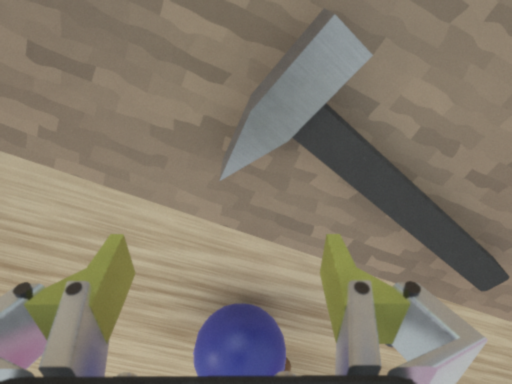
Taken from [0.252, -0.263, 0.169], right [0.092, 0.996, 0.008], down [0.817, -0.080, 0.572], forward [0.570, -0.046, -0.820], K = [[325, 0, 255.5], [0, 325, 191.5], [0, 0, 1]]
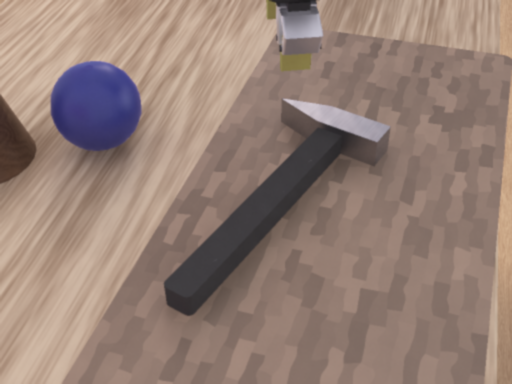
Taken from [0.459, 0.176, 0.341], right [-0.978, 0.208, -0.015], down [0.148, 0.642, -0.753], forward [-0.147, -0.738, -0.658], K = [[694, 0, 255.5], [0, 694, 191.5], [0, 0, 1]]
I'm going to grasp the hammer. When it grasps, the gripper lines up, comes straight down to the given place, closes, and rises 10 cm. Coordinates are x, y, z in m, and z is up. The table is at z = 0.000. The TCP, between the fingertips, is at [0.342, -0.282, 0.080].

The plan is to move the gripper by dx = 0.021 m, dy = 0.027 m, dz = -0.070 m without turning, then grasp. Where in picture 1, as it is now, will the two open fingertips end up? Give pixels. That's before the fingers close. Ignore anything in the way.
[222, 189] and [346, 189]

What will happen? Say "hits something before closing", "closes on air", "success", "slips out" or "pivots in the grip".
hits something before closing
